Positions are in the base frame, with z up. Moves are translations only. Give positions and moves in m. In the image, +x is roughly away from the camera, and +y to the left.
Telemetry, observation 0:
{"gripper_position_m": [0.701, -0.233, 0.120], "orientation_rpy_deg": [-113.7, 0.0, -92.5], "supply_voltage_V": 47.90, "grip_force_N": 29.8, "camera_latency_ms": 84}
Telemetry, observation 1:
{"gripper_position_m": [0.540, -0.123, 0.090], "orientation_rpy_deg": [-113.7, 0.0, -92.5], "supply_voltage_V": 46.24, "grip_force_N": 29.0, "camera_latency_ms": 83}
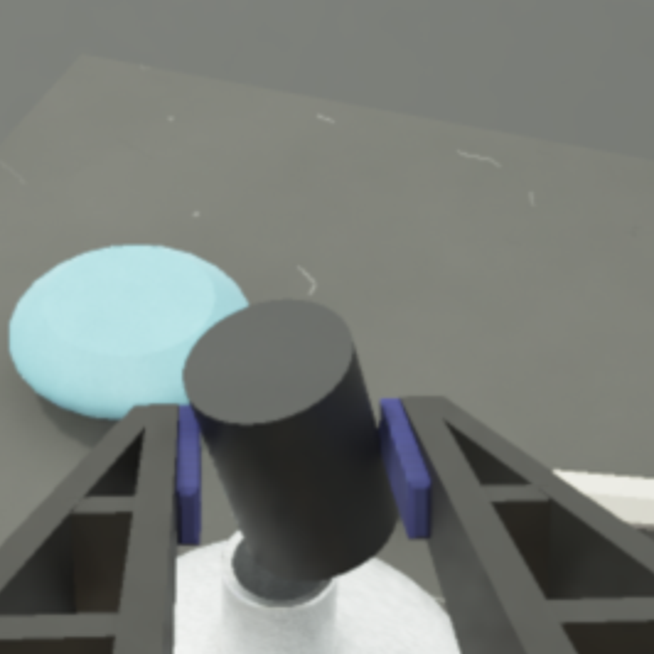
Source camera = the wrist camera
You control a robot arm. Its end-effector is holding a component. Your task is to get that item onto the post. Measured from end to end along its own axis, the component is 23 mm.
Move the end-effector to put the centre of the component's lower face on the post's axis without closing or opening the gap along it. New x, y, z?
[0.539, -0.119, 0.090]

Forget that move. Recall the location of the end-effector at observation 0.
[0.701, -0.233, 0.120]

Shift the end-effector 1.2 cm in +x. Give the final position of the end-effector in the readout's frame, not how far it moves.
[0.552, -0.123, 0.090]
